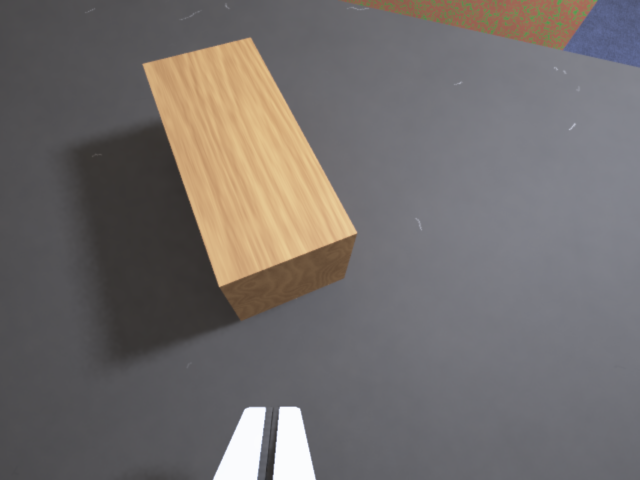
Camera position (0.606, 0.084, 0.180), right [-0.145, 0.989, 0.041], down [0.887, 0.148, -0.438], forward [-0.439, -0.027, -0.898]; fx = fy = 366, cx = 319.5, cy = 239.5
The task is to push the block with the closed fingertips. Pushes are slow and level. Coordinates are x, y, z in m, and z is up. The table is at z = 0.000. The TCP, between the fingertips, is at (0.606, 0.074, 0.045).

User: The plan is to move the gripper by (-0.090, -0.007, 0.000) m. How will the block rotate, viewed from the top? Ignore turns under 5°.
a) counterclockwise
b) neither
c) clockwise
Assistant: a

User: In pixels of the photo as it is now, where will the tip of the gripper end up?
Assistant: (299, 184)

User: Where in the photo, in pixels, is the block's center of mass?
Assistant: (246, 174)

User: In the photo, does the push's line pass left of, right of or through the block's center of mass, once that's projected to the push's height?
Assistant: Right of it
